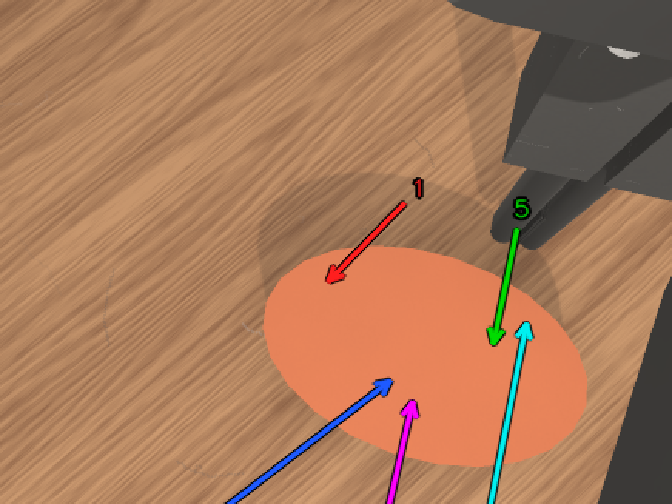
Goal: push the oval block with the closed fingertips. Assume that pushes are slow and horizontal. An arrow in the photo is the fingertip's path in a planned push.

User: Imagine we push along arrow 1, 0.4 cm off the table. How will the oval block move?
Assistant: It slides, and turns counterclockwise by about 20° (seen from above).
